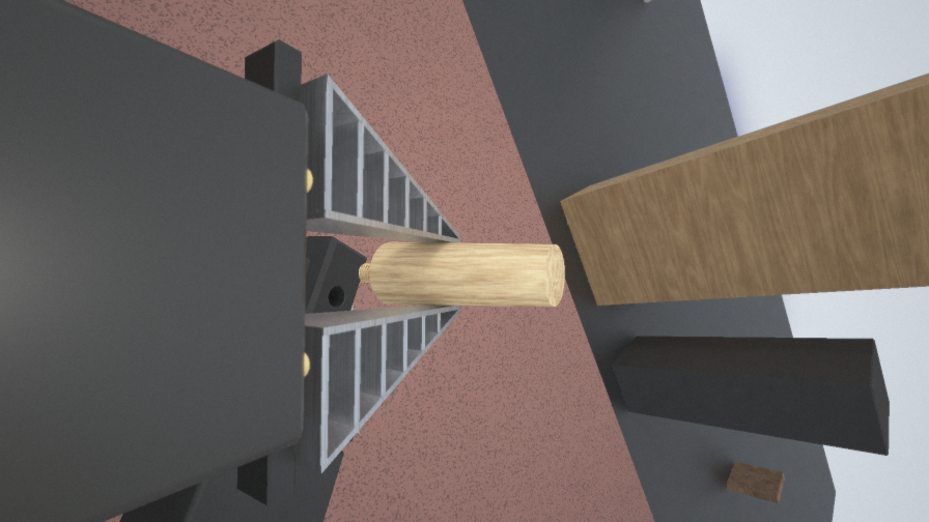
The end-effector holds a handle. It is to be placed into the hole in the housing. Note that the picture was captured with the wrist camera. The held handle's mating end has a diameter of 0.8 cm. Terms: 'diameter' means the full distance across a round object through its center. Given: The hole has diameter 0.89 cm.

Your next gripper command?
Tilt the handle's tail end 3° away from the viewer, pivoting on its tip. Move the handle 10.6 mm toward the bottom of the picture and 2.8 mm away from the viewer. Then slide it straight in.
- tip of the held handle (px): [365, 273]
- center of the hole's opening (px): [337, 297]
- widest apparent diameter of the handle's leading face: 19 px
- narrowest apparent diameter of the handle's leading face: 14 px
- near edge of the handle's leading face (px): [358, 272]
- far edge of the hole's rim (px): [345, 297]
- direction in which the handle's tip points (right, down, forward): [-0.84, 0.00, 0.54]
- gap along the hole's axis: 17.4 mm
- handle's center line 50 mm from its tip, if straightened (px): [477, 278]
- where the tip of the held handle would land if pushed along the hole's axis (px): [334, 271]
